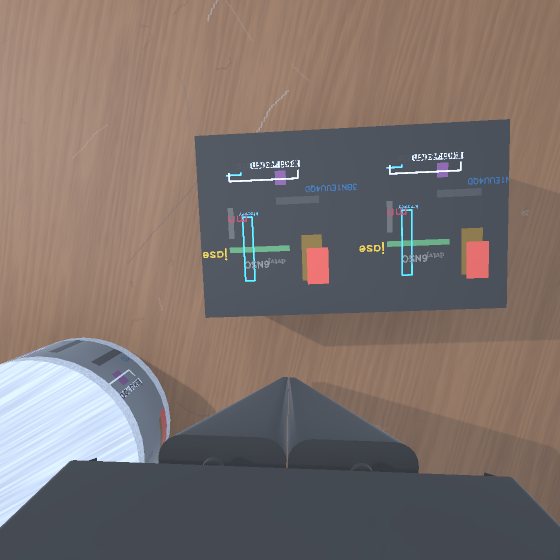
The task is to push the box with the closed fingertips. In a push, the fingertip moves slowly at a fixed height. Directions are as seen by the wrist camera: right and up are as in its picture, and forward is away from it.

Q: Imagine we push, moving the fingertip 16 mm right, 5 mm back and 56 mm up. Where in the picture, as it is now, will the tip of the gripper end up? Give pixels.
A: (324, 266)

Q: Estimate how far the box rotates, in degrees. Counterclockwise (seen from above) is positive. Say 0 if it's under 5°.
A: 0
